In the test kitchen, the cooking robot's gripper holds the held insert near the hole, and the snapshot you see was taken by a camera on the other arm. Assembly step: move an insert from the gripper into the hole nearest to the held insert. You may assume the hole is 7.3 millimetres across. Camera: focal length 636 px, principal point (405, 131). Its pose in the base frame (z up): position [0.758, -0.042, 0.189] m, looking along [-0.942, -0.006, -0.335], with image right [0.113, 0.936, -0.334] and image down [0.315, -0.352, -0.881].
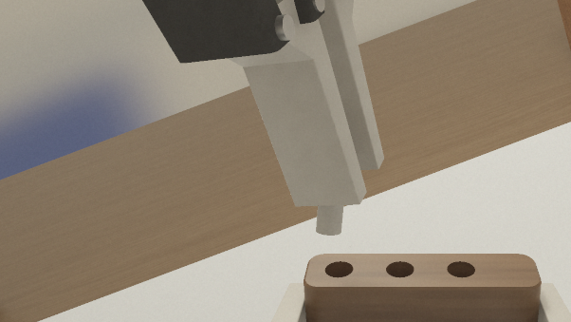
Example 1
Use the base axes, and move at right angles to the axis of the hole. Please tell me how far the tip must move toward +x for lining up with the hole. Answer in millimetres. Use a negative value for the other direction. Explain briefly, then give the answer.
Move to the right ≈ 2.2 mm, along [-0.02, 0.94, -0.33]
Move further from the camera ≈ 2.7 mm, along [-1.00, 0.00, 0.06]
x: 2.2 × -0.02 + 2.7 × -1.0 = -2.7 mm
=> -2.7
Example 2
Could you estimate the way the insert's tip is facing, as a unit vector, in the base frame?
[0.16, -0.44, -0.88]
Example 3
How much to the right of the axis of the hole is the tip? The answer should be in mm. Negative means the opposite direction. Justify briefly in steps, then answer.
Tip at (328, 231), hole at (339, 269)
Gap along the axis ≈ 13.0 mm
Pushed straight in, it lands at (330, 275)
Its miss has a component of 8.6 px to the left
Scale that way ≈ 3.92 px/mm
Offset = 8.6 / 3.92 = 2.2 mm
=> -2.2
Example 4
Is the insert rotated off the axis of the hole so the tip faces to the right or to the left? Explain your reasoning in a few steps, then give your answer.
Tip at (328, 231)
10 mm back along its center line: (332, 192)
If it were straight, that would be at (326, 195)
The difference has a component of 5.4 px to the right
At about 4.15 px/mm, that's 5.4 / 4.15 = 1.3 mm
Its back end leans asin(1.3 / 10) = 7° that way, so its tip points to the left
=> Left
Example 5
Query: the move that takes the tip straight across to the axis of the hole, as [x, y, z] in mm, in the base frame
[-2.7, 2.1, -0.6]
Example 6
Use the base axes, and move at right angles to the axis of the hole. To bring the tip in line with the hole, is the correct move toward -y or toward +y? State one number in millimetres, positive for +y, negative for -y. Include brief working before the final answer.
Move to the right ≈ 2.2 mm, along [-0.02, 0.94, -0.33]
Move further from the camera ≈ 2.7 mm, along [-1.00, 0.00, 0.06]
y: 2.2 × 0.94 + 2.7 × 0.0 = 2.1 mm
=> +2.1
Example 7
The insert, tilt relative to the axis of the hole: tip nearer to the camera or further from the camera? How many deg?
Nearer, 12°
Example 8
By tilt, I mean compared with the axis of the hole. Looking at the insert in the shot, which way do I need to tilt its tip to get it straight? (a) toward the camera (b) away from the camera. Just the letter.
b
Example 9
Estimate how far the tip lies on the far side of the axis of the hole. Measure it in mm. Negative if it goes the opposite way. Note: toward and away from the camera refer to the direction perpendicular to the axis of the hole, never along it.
-2.7
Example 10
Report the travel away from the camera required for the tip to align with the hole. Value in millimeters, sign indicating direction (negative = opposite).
+2.7
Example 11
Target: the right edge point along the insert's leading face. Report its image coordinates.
(341, 232)
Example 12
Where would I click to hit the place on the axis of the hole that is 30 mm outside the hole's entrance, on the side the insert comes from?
(334, 163)
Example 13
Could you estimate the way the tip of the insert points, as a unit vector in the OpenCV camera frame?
[-0.10, 0.98, 0.15]
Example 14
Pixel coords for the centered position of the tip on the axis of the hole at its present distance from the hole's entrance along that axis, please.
(337, 225)
